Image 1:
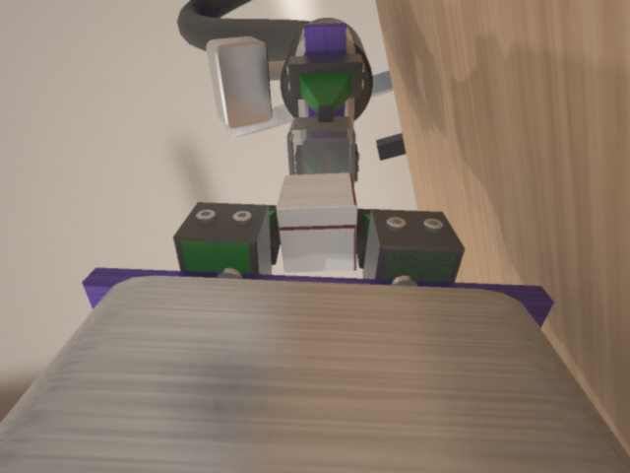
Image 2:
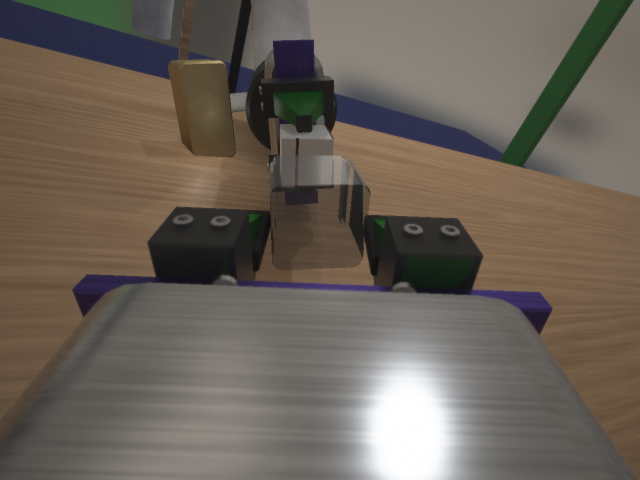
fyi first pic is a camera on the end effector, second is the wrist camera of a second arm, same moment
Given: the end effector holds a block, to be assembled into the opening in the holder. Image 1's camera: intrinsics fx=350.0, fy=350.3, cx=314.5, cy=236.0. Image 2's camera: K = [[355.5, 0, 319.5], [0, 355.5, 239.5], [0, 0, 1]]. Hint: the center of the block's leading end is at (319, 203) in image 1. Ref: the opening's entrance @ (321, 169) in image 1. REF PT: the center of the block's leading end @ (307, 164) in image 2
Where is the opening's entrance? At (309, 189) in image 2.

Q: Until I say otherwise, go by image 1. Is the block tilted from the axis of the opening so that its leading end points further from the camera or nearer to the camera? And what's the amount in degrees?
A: 0.0 degrees
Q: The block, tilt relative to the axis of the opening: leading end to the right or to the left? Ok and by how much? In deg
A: 0.0 degrees
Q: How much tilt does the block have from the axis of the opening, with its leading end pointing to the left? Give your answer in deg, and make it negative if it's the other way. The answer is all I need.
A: 0.0
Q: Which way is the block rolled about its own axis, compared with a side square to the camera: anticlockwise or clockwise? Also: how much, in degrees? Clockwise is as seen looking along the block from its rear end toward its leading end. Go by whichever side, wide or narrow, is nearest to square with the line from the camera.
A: Anticlockwise, 4.8 degrees
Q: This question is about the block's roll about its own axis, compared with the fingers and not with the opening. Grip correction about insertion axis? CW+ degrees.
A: +4.8°
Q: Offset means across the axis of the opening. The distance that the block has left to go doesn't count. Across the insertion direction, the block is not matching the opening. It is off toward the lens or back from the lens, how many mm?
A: Back from the lens, 2.1 mm.
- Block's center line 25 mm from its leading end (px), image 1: (318, 240)
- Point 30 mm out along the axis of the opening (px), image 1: (320, 200)
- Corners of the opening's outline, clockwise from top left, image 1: (291, 142), (350, 140), (349, 195), (295, 196)
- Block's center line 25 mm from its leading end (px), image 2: (302, 147)
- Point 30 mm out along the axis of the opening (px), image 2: (302, 163)
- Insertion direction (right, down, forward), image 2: [0.13, 0.52, -0.85]
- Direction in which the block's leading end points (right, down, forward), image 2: [0.13, 0.52, -0.85]
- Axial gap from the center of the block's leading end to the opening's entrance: 28.4 mm
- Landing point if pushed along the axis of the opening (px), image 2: (314, 189)
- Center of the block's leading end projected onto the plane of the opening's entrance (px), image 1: (321, 174)
